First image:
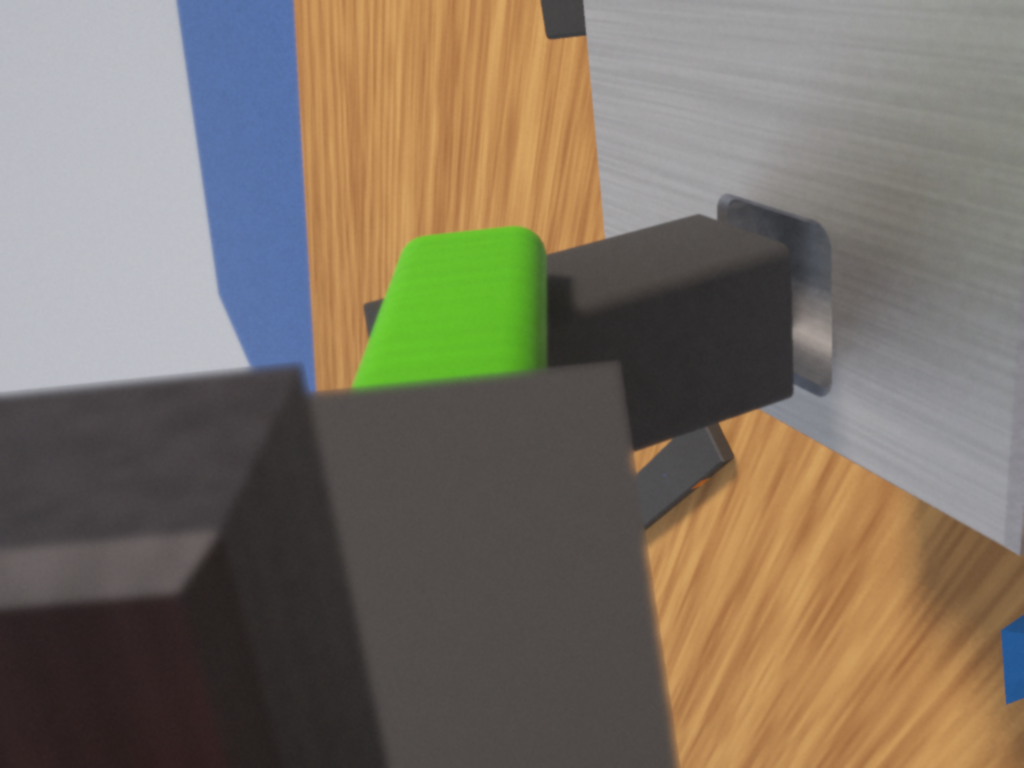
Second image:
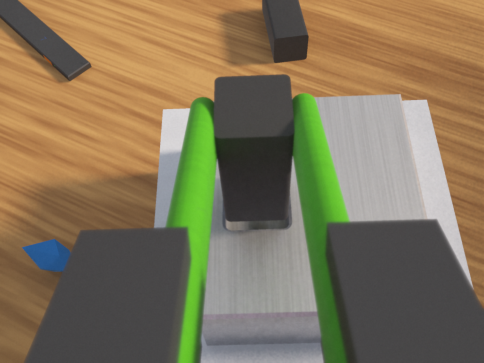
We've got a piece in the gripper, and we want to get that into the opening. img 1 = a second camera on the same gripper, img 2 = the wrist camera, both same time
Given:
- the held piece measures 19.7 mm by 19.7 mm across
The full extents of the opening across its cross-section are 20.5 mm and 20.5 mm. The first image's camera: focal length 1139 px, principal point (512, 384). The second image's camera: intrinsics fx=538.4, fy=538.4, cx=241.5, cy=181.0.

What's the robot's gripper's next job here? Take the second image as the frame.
It's lined up and straight, so slide it straight in.

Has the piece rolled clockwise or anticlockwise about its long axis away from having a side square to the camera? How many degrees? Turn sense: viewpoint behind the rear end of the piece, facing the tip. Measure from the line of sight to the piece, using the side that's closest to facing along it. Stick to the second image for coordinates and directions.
anticlockwise, 0.1°
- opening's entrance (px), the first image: (772, 293)
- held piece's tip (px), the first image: (741, 303)
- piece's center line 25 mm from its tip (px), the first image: (564, 358)
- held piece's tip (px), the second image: (256, 193)
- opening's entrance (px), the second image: (256, 200)
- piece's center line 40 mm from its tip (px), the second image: (253, 116)
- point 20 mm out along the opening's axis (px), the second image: (255, 167)
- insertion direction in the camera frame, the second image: [0.04, 0.51, 0.86]
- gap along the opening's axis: 4.8 mm
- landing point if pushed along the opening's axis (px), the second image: (256, 200)
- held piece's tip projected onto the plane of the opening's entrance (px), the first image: (773, 294)
